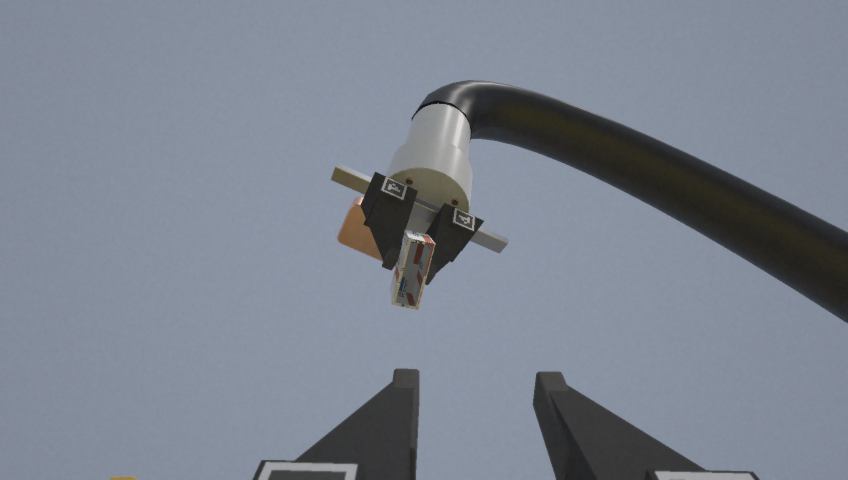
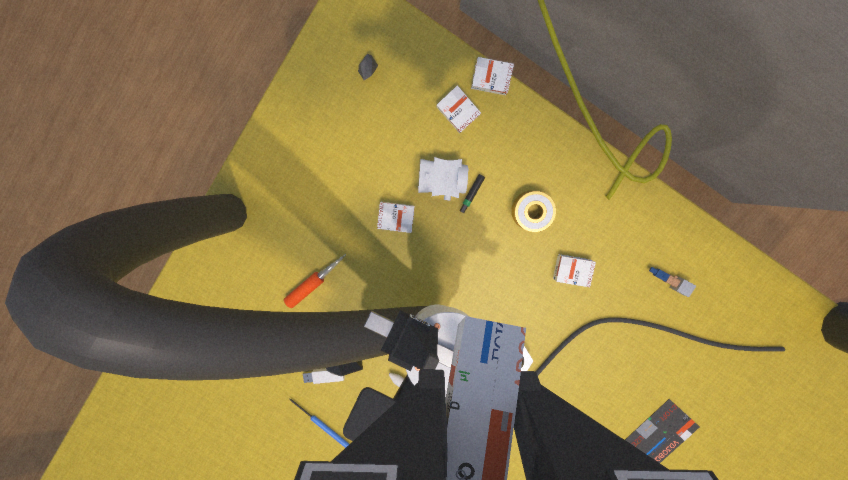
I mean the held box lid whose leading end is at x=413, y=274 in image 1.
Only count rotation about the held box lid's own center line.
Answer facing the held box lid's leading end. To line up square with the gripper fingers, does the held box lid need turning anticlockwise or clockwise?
clockwise

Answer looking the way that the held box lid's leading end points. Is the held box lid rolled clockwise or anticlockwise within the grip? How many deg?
10° clockwise
